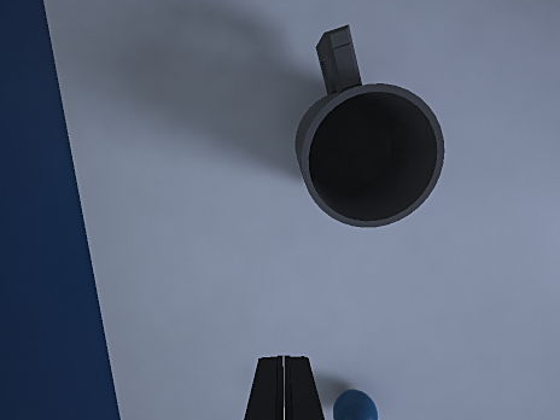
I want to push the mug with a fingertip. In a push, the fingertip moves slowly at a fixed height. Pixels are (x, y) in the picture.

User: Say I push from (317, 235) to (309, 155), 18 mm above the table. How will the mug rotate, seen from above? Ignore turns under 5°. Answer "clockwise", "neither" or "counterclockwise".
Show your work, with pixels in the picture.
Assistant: In the picture, it goes mostly up.
The center of mass is at (352, 139). Projected to the push's height, it's at (347, 137).
The push's line passes left of the center of mass.
Pushing up, left of the center of mass, turns it clockwise.
Answer: clockwise
